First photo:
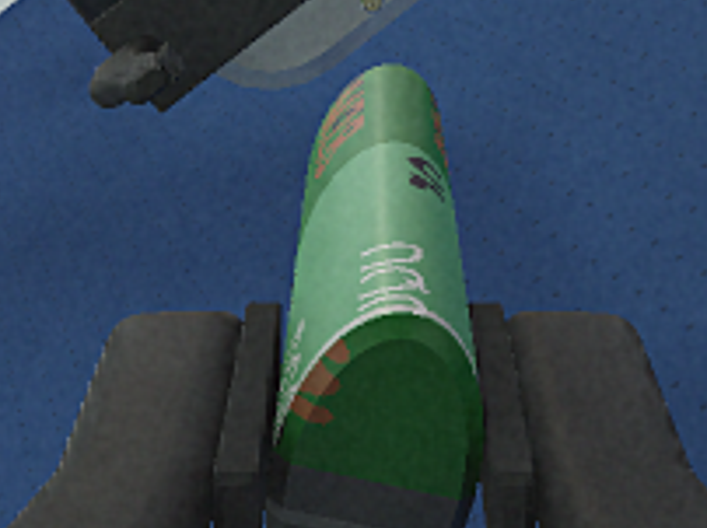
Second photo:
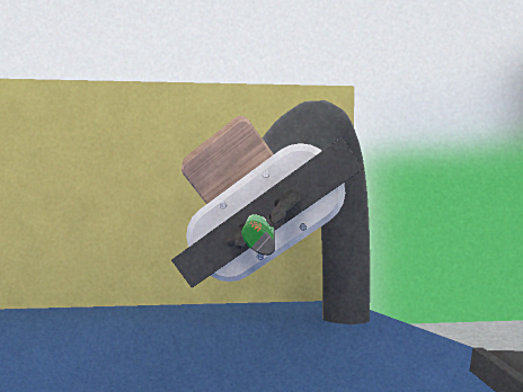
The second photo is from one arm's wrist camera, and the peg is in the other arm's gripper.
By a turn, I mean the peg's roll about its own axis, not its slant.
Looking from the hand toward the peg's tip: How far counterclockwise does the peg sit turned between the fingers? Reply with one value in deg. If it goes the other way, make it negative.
-13
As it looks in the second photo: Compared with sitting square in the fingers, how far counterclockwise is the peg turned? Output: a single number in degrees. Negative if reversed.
13
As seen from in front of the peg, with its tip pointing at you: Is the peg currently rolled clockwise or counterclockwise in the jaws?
counterclockwise
